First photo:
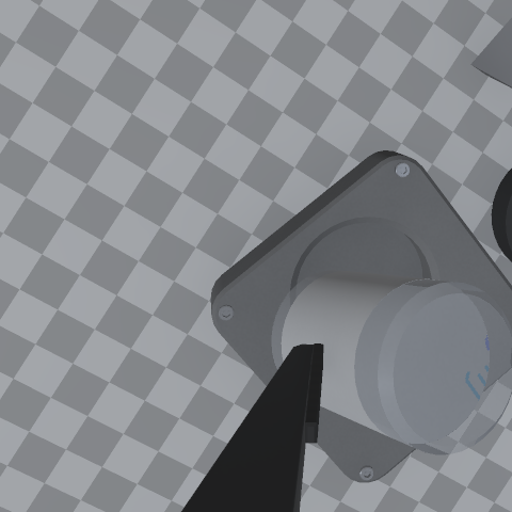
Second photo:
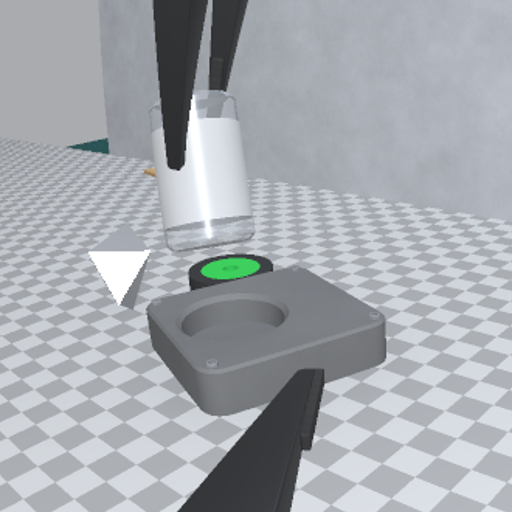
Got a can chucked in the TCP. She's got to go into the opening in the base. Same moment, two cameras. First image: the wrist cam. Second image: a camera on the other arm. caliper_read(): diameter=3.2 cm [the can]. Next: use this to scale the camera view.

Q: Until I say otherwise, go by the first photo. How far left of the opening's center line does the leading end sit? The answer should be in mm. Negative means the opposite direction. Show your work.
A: Leading end at [328, 335], opening at [366, 292]
Gap along the axis ≈ 34.2 mm
Pushed straight in, it lands at [309, 297]
Its miss has a component of 56.8 px left
Scale that way ≈ 3.42 px/mm
Offset = 56.8 / 3.42 = 16.6 mm
=> 16.6
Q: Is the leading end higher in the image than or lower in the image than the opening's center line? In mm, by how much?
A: lower, 0.4 mm
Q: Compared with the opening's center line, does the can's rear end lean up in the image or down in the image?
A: up
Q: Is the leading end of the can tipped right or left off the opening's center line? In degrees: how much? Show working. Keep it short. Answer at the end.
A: Leading end at [328, 335]
50 mm back along its center line: [450, 367]
If it were straight, that would be at [373, 423]
The difference has a component of 81.9 px right
At about 5.27 px/mm, that's 81.9 / 5.27 = 15.5 mm
Its rear end leans asin(15.5 / 50) = 18° that way, so its leading end points left
=> left, 18 deg
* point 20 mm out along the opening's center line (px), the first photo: [382, 312]
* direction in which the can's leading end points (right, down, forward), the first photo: [-0.49, 0.04, 0.87]
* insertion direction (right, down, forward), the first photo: [-0.20, -0.14, 0.97]
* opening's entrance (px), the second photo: [232, 315]
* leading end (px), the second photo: [211, 245]
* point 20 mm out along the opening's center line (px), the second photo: [226, 267]
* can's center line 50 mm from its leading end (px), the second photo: [192, 107]
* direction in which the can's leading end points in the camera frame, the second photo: [0.17, 0.99, -0.01]
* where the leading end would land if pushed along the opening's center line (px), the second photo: [222, 334]
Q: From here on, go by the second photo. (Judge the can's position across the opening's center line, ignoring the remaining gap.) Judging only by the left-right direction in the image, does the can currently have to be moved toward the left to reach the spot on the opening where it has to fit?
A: No
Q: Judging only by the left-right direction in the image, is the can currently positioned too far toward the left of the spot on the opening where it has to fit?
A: Yes
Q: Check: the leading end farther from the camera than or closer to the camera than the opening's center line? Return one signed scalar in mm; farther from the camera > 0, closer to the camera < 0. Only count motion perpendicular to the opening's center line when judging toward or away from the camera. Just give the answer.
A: -16.0
